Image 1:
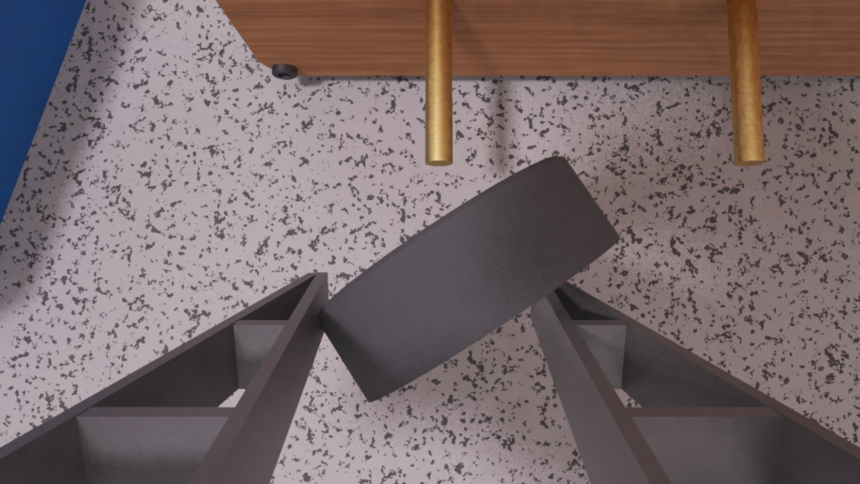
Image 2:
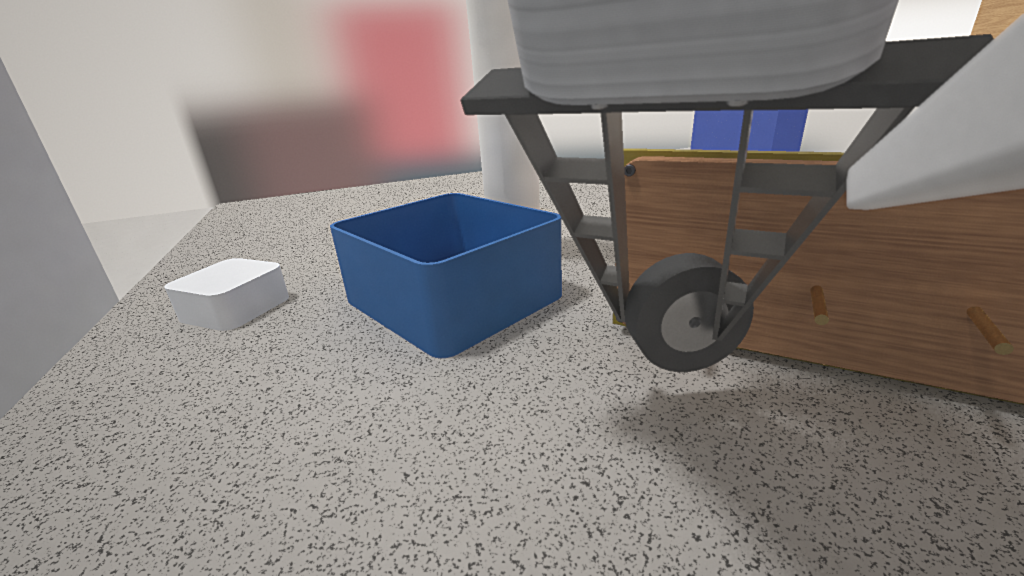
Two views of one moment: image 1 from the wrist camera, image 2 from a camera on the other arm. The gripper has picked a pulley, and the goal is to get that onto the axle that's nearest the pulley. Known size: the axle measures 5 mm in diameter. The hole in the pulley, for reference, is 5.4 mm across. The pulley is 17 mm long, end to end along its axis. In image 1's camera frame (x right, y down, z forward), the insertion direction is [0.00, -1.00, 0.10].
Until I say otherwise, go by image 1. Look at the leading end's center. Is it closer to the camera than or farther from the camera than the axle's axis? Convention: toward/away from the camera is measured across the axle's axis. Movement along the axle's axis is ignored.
Closer
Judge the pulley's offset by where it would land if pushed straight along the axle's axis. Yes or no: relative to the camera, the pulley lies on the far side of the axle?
No
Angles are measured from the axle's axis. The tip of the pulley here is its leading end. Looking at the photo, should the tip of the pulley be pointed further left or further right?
It should be pointed further right.
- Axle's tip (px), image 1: (438, 163)
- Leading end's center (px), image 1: (439, 238)
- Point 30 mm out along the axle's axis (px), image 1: (439, 330)
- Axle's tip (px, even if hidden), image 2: (682, 297)
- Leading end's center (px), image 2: (678, 304)
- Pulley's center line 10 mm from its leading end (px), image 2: (687, 315)
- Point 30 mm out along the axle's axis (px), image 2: (670, 326)
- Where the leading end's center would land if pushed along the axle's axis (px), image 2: (683, 292)
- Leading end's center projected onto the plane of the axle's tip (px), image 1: (439, 159)
